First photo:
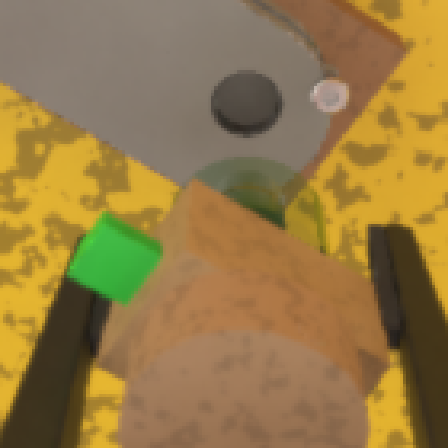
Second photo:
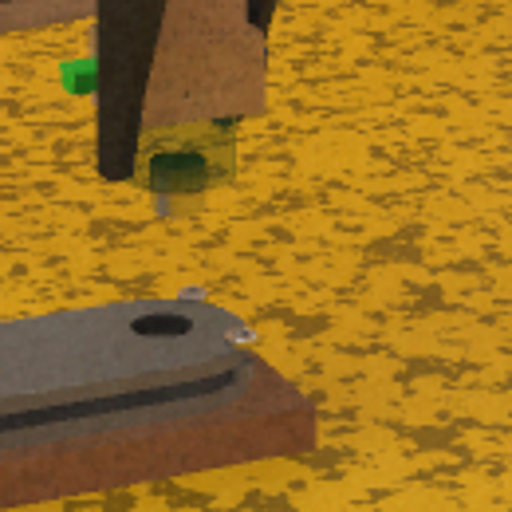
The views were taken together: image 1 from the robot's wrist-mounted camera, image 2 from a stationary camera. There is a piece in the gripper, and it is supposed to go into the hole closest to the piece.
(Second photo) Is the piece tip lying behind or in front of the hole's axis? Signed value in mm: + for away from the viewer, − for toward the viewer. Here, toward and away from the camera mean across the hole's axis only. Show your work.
The second photo: leading end at (178, 208), hole at (161, 325)
The first photo: leading end at (246, 201), hole at (246, 104)
Let g be the gap along the axis, d the offset away from the second photo's camera, and s the offset to the right in the second photo
s ≈ 3.8 mm
In the second photo it looks 23.3 mm out along the axis: 0.93 g + 0.38 d = 23.3
In the first photo it looks 0.2 mm across the axis (right is positive): 0.82 d + 0.57 s = 0.2
Solving: g = 26.0 mm, d = -2.4 mm
Final answer: -2.4
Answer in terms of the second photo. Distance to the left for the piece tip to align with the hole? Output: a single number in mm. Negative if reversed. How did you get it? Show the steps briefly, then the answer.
Leading end at (178, 208), hole at (161, 325)
Gap along the axis ≈ 26.2 mm
Pushed straight in, it lands at (180, 329)
Its miss has a component of 18.4 px to the right
Scale that way ≈ 4.9 px/mm
Offset = 18.4 / 4.9 = 3.8 mm
Final answer: 3.8
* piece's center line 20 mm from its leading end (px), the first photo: (246, 277)
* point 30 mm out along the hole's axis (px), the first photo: (245, 188)
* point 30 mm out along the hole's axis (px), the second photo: (159, 187)
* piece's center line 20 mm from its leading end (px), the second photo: (177, 114)
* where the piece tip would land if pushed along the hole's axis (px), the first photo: (247, 126)
